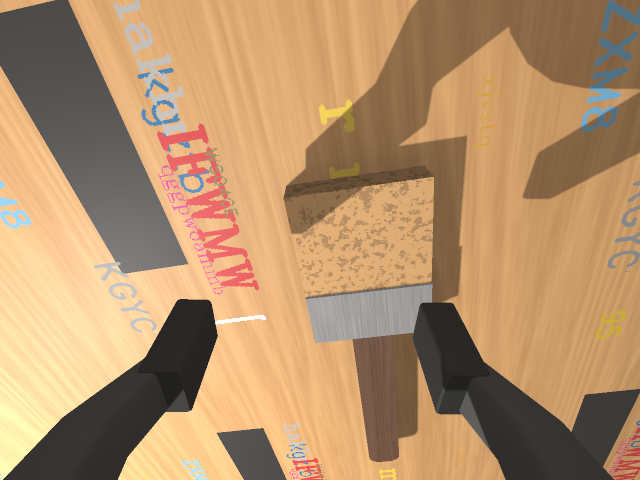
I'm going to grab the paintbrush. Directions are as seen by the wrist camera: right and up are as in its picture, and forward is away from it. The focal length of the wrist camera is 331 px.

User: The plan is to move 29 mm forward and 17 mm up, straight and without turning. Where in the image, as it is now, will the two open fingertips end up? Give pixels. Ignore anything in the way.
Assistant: (237, 260) and (395, 263)

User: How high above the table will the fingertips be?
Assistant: 7 mm

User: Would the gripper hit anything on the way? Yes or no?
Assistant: Yes

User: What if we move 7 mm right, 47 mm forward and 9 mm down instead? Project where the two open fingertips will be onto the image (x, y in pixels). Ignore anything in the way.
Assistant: (262, 314) and (401, 316)

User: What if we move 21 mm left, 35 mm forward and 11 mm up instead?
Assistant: (192, 273) and (343, 275)
